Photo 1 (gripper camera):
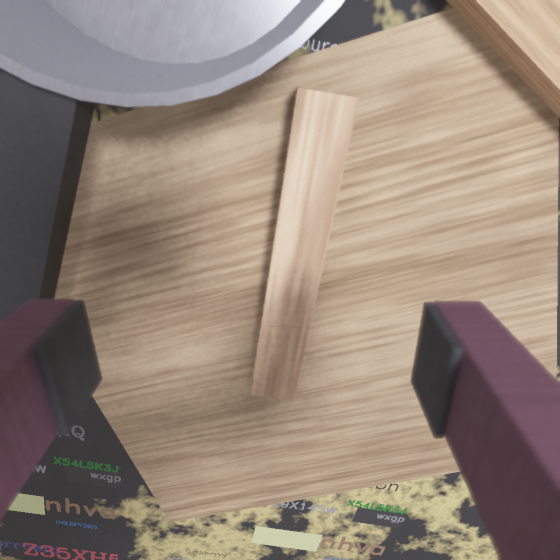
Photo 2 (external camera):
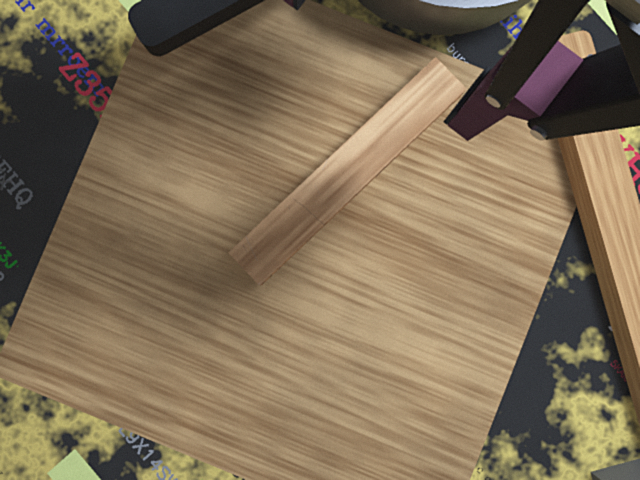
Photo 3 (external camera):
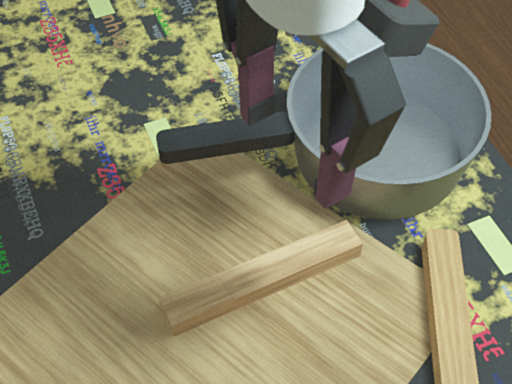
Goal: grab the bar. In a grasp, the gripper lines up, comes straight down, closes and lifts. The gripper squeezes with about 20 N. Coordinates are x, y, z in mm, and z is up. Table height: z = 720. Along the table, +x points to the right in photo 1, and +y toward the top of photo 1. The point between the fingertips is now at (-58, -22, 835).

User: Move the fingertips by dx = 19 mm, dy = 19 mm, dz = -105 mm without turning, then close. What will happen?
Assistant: It's held firmly, and lifts cleanly.
